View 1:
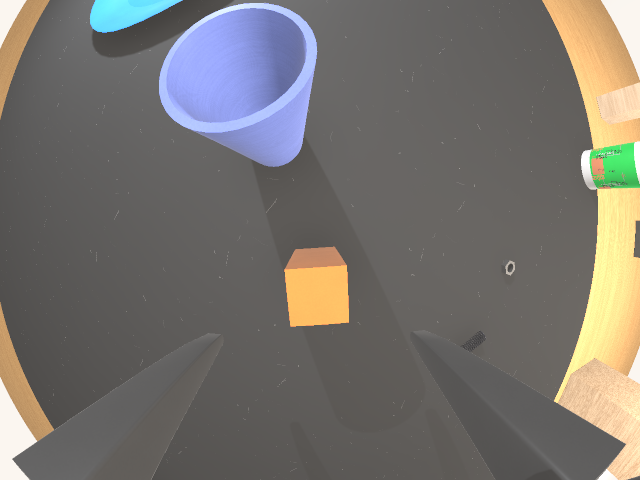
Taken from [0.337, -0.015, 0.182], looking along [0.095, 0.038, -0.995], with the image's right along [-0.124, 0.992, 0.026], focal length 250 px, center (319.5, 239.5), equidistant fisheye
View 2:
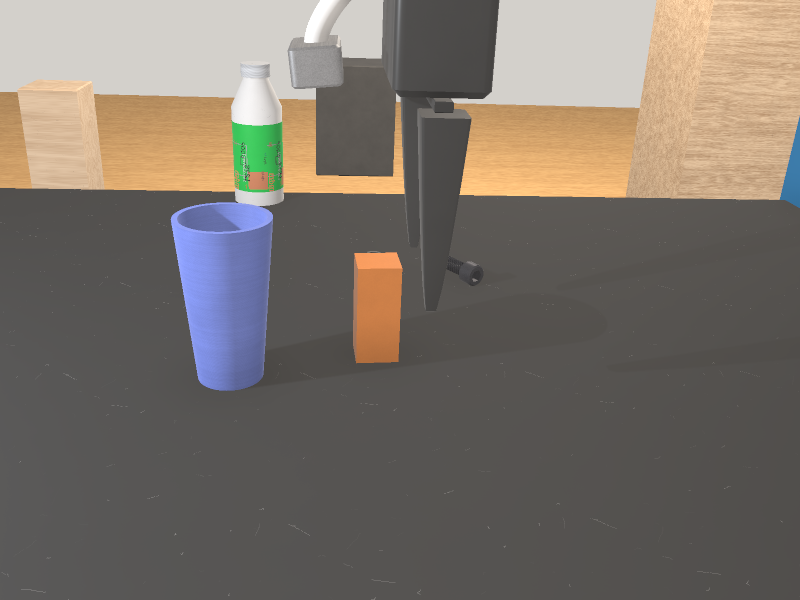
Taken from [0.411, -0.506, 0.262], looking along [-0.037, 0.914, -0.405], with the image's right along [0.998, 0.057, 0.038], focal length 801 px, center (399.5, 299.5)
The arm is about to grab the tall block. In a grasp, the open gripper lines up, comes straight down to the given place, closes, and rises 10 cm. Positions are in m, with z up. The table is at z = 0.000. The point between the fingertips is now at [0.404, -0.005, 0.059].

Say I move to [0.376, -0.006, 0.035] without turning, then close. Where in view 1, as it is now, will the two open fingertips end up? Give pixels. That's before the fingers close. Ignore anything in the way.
[235, 281] and [404, 279]

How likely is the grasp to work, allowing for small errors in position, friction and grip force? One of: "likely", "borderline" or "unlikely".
likely

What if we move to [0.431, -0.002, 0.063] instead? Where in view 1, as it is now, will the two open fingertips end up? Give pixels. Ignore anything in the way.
[227, 378] and [405, 375]

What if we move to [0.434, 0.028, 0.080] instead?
[272, 410] and [456, 392]
